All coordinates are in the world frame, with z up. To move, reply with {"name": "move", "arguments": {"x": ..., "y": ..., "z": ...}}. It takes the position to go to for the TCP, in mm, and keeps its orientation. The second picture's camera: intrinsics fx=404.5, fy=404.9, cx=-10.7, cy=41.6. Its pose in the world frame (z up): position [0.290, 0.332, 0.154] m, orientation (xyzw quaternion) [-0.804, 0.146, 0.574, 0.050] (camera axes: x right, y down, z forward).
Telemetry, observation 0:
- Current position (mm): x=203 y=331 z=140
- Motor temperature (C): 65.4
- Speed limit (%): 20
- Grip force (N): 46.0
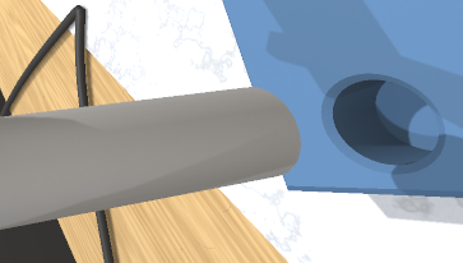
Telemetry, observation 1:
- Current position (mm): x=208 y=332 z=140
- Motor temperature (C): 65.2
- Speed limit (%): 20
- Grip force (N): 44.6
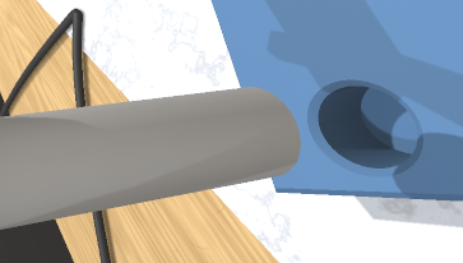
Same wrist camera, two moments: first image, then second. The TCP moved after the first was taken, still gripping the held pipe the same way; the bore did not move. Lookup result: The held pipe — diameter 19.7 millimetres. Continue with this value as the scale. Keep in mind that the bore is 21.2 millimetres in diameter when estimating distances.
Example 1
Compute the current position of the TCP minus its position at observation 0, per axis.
x=5 y=1 z=0

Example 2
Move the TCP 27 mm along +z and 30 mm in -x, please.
{"name": "move", "arguments": {"x": 178, "y": 332, "z": 167}}
